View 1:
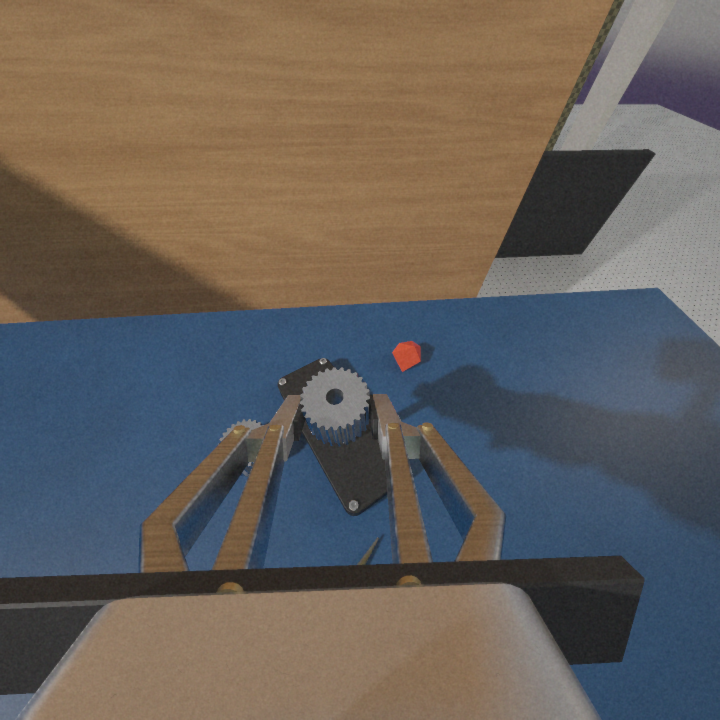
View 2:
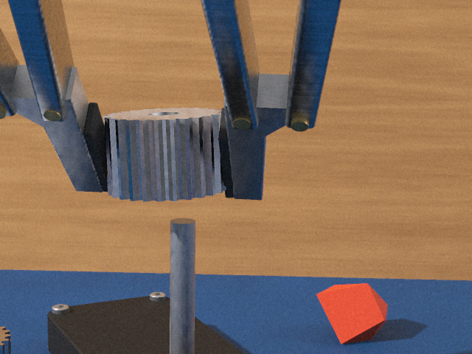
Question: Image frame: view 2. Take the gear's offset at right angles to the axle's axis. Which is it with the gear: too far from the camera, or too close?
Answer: Too close to the camera, 7.2 mm.

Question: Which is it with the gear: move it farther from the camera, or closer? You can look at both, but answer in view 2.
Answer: Move it farther from the camera, 7.2 mm.

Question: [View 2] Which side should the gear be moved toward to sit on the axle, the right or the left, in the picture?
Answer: right

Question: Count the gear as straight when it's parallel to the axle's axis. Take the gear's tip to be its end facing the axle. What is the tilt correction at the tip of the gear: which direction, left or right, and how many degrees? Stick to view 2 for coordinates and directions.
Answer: Left, 3°

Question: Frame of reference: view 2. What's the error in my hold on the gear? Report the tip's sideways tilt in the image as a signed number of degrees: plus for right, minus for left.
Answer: 3°
